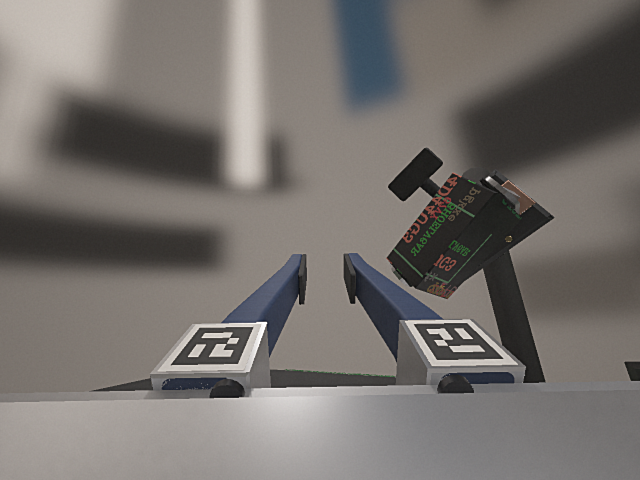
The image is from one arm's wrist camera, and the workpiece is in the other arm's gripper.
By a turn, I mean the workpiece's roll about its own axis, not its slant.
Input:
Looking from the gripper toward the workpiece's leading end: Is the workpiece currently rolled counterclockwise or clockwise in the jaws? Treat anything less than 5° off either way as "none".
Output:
clockwise

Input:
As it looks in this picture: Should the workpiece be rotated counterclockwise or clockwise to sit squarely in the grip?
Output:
clockwise
